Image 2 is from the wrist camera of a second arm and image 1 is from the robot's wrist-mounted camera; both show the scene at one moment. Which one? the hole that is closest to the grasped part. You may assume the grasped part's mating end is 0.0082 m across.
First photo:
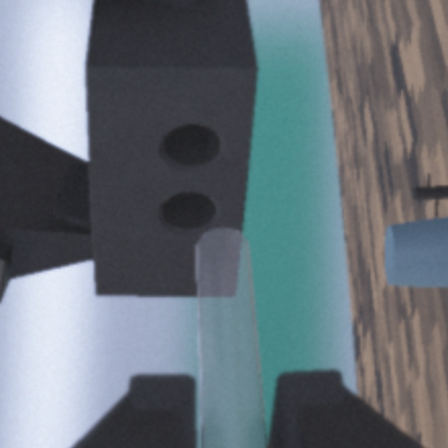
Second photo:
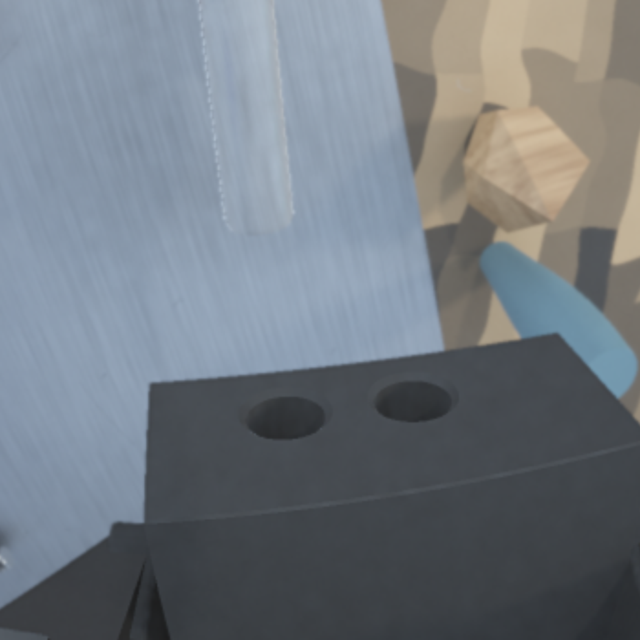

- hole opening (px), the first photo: (192, 149)
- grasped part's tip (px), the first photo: (222, 244)
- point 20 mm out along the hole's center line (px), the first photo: (195, 229)
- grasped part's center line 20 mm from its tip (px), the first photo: (228, 341)
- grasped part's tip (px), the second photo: (259, 223)
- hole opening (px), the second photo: (285, 412)
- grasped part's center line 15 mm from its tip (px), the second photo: (246, 100)
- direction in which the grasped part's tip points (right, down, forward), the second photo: [0.08, 0.96, 0.25]
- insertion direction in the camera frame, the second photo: [0.03, 0.97, 0.24]
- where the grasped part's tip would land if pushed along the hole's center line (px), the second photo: (272, 396)
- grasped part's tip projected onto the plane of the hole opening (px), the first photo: (214, 143)
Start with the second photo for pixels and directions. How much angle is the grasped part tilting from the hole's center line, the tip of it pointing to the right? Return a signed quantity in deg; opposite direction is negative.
3
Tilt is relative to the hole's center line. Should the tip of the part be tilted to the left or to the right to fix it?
The tip should be tilted to the left.
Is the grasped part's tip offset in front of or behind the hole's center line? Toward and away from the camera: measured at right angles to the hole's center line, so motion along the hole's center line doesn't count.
behind
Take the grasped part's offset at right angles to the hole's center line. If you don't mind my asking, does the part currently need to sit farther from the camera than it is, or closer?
closer
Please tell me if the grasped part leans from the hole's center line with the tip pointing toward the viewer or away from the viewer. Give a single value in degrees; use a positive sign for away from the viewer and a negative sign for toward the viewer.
1
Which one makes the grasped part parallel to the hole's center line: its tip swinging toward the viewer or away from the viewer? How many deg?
1 deg toward
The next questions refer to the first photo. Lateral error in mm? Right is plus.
4 mm
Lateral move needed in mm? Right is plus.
-4 mm
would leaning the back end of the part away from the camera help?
yes
